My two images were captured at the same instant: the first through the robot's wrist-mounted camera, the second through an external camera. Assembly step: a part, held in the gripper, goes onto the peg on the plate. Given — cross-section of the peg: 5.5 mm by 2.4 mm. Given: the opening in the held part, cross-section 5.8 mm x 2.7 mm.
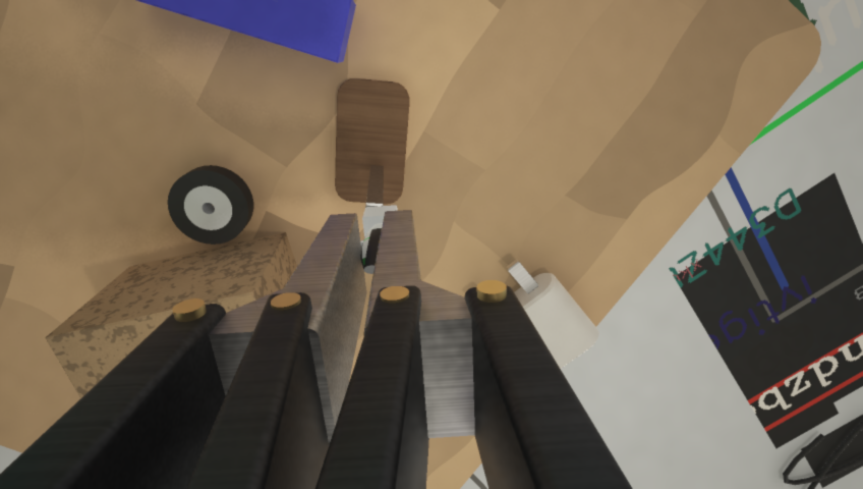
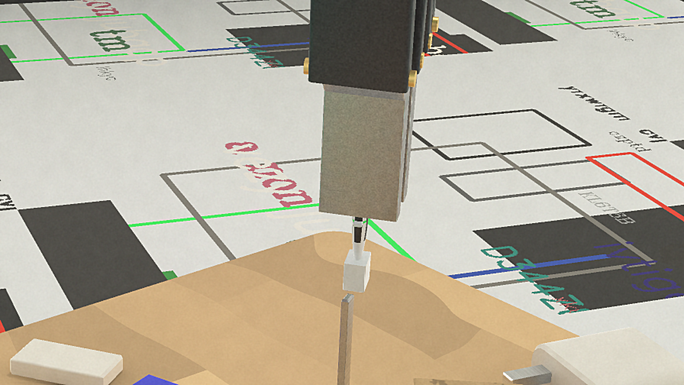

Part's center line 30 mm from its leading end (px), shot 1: (374, 255)
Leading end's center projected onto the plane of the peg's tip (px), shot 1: (382, 212)
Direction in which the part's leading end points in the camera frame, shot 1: [-0.03, -0.39, 0.92]
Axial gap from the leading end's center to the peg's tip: 3.3 mm
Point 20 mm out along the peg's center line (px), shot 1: (372, 228)
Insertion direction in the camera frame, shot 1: [-0.09, -0.36, 0.93]
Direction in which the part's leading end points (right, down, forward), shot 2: [-0.05, 0.90, 0.43]
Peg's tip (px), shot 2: (347, 296)
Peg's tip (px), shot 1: (374, 207)
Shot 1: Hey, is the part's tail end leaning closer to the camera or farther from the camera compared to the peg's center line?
Farther
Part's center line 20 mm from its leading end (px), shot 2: (359, 225)
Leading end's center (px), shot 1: (382, 216)
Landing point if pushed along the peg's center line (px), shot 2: (355, 294)
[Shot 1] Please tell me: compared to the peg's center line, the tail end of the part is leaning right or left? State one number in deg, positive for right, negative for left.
-3
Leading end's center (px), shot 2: (355, 284)
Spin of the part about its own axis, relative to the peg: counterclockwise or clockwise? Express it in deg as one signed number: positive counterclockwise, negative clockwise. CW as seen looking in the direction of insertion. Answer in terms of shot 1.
9
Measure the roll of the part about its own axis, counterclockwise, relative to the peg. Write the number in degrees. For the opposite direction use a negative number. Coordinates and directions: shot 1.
9
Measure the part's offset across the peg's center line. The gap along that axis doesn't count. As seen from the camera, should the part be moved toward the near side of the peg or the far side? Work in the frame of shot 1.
near
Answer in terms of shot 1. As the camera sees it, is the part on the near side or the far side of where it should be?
the far side
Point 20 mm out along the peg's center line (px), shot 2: (351, 235)
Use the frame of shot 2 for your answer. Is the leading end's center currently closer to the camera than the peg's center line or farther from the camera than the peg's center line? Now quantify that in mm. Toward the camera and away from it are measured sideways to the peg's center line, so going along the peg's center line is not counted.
Farther, 2.0 mm
